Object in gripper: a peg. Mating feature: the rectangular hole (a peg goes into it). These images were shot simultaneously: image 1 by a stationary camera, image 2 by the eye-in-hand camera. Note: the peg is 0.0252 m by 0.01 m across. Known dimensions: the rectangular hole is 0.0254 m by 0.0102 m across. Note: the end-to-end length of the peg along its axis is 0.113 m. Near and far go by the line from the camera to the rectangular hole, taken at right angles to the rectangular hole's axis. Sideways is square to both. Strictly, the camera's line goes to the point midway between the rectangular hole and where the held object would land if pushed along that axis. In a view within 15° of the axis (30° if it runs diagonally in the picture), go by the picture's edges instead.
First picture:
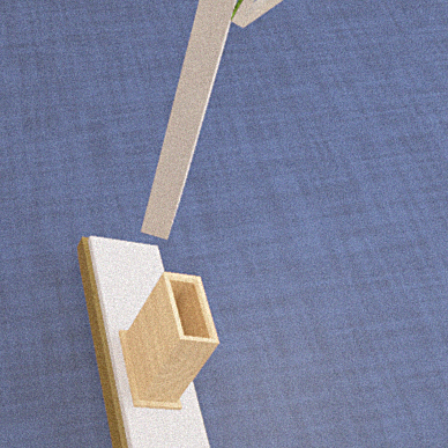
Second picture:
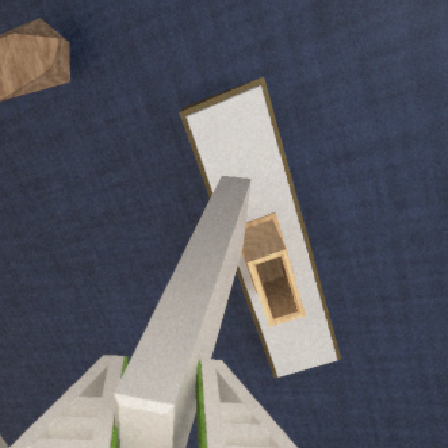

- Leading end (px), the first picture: (161, 215)
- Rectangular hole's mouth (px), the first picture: (190, 306)
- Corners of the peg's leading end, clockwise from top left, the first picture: (158, 192), (177, 198), (164, 238), (144, 232)
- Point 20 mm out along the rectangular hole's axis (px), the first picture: (214, 269)
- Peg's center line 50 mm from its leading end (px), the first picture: (189, 110)
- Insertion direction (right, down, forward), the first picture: [-0.40, 0.67, 0.63]
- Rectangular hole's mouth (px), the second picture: (277, 289)
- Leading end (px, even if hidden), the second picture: (233, 211)
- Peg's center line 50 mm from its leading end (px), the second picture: (207, 280)
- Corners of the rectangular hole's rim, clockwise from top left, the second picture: (255, 266), (281, 257), (298, 312), (273, 320)
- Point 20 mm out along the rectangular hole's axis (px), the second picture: (285, 314)
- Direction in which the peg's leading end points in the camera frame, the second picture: [0.25, -0.55, 0.79]
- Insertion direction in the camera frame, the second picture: [0.05, -0.50, 0.87]
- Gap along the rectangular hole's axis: 6.3 mm
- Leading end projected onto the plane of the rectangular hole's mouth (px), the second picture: (231, 206)
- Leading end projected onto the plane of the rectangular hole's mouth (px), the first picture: (154, 226)
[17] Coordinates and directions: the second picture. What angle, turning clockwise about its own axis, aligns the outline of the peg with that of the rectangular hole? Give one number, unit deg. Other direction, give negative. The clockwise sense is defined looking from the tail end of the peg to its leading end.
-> -24
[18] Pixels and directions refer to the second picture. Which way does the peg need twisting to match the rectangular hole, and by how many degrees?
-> Counterclockwise, 24°
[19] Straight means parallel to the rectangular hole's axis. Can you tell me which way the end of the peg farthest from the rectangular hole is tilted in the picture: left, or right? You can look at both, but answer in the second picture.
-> Left
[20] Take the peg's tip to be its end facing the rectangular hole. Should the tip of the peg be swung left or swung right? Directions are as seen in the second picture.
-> It should be swung left.
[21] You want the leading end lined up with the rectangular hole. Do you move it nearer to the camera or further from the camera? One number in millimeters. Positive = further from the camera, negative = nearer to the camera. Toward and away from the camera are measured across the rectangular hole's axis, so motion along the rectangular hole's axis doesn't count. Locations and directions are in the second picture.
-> 37.8
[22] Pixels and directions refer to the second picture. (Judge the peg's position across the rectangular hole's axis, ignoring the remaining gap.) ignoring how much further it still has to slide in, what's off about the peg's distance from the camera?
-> it's too close
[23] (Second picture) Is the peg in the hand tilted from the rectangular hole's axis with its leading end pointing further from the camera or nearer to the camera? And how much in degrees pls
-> Nearer, 1°
